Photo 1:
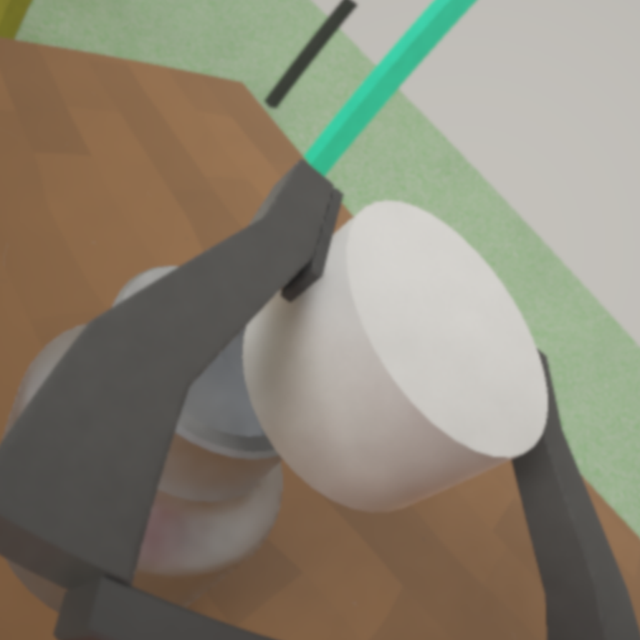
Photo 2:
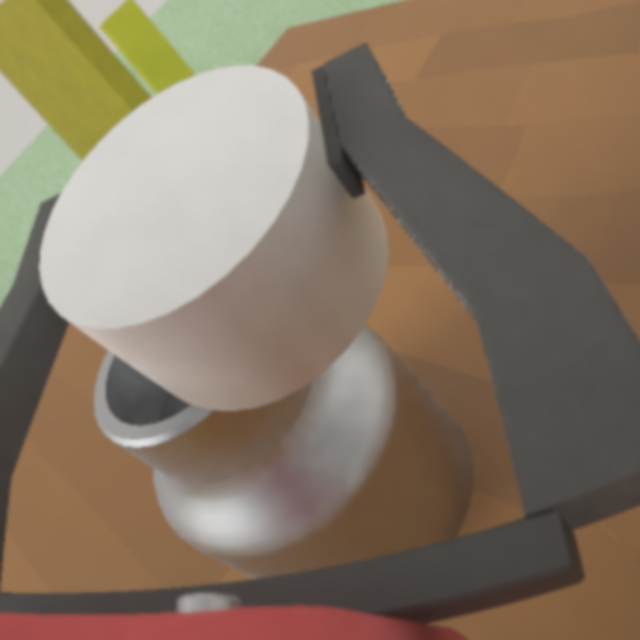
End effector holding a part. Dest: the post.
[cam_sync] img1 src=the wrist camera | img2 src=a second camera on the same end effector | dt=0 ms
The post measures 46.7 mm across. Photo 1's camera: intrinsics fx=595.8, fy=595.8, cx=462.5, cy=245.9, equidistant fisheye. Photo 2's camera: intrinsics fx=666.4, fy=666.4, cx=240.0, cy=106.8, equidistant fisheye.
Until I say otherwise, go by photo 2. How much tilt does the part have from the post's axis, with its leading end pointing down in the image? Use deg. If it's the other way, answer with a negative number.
-2

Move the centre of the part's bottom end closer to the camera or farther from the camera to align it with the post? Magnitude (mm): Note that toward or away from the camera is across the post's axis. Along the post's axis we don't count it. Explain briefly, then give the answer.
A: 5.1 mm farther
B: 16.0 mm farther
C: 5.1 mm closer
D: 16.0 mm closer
Photo 2: leading end at [257, 281], post at [171, 347]
Photo 1: leading end at [350, 390], post at [222, 351]
Let g be the gap along the axis, d the offset away from photo 2's camera, and s the offset downward in photo 2
s ≈ -21.3 mm
In photo 2 it looks -3.9 mm out along the axis: 0.84 g + 0.54 d + 0.05 s = -3.9
In photo 1 it looks 25.6 mm across the axis (right is positive): -0.79 d - 0.61 s = 25.6
Solving: g = 6.9 mm, d = -16.0 mm
So: B

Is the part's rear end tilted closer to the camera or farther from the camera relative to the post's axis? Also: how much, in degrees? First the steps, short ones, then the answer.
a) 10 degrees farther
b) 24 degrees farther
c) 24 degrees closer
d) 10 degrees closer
Leading end at [257, 281]
30 mm back along its center line: [162, 184]
If it were straight, that would be at [153, 172]
The difference has a component of 12.5 px closer to the camera
At about 2.33 px/mm, that's 12.5 / 2.33 = 5.4 mm
Its rear end leans asin(5.4 / 30) = 10° that way, so its leading end points farther from the camera
So: d
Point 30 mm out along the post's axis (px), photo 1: [304, 247]
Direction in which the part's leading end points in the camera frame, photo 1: [-0.74, 0.54, 0.40]
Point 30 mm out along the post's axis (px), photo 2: [71, 258]
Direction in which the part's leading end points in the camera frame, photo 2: [0.52, 0.67, 0.53]
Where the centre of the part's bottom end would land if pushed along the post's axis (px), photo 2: [277, 302]
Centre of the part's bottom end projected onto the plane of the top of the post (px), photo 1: [332, 408]

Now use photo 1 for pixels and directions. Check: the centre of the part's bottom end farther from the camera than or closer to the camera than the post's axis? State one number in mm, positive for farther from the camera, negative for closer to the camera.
10.6

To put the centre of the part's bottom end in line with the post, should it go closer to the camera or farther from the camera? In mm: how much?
10.6 mm closer
